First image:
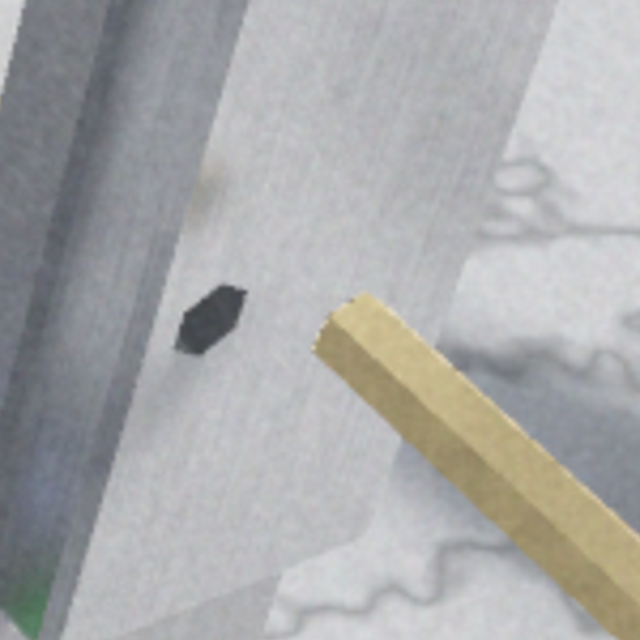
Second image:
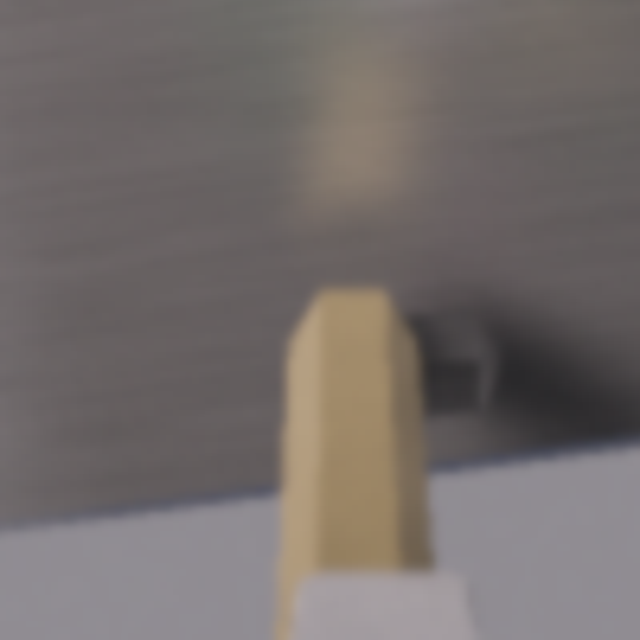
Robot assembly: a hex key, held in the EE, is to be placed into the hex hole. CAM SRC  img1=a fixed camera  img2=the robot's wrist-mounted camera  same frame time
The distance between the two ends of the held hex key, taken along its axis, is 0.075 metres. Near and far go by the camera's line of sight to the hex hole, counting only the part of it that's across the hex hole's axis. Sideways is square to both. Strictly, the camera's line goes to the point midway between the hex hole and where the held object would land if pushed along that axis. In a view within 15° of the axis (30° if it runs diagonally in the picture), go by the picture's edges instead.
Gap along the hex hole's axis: 10.2 mm
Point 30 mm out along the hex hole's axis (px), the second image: (442, 538)
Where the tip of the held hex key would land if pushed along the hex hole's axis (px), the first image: (273, 261)
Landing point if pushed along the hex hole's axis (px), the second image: (357, 291)
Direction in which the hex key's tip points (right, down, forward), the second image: [-0.02, -0.28, 0.96]
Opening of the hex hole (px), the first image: (210, 320)
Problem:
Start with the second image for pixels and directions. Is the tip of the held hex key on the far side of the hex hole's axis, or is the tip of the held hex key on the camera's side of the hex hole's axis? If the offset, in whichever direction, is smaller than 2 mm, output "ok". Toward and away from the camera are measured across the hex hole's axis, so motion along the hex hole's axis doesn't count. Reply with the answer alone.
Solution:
Camera's side
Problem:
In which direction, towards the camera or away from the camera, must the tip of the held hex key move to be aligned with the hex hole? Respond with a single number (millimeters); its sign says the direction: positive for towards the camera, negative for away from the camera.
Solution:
-5.6
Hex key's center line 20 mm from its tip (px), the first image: (491, 460)
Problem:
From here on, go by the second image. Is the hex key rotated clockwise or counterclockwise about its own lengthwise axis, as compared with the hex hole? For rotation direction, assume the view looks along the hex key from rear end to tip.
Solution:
Clockwise
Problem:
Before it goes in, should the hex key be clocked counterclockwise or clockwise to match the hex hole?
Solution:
counterclockwise
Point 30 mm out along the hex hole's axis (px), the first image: (425, 515)
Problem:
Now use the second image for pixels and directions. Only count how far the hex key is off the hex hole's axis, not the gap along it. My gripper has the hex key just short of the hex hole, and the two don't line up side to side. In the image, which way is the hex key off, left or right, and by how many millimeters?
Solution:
Left, 6.4 mm
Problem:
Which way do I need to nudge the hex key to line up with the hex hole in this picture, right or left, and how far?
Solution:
Right, 6.4 mm
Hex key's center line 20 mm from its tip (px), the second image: (355, 455)
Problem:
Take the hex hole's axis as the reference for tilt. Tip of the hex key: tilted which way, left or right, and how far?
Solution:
2° to the left
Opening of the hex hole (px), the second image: (440, 364)
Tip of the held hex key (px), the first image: (344, 324)
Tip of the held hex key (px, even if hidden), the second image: (353, 341)
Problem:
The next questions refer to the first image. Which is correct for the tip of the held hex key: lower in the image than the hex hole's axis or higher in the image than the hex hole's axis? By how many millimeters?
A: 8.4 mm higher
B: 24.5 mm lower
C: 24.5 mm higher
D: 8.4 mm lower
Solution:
A
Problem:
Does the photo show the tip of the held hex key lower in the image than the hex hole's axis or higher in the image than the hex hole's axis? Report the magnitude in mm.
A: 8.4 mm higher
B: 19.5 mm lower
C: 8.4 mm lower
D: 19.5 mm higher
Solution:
A
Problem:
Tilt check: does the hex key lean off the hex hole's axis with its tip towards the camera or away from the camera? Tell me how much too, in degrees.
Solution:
Towards, 1 deg
